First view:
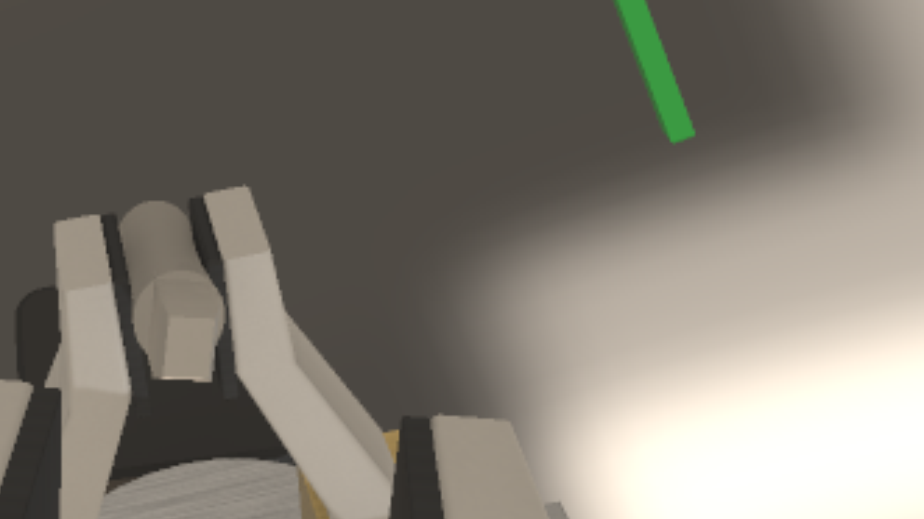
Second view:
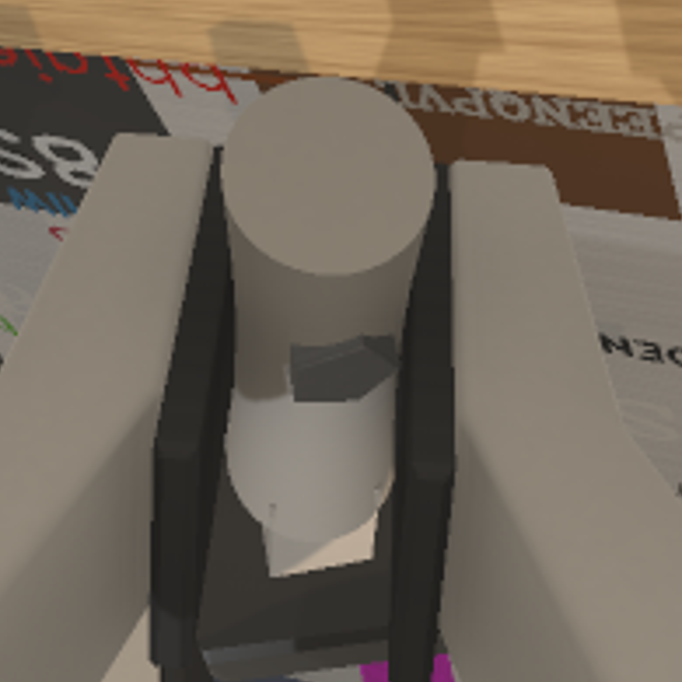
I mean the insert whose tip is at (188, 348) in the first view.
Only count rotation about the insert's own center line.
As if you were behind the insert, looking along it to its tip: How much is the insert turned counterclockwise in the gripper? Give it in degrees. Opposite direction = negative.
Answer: 15.2
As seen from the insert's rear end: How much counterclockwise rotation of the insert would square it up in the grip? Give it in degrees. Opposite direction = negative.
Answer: -15.2
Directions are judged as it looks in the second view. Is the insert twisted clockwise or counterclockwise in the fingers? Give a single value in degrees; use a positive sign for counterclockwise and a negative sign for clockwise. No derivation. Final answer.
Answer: 15.2
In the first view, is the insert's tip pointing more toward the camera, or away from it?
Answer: toward
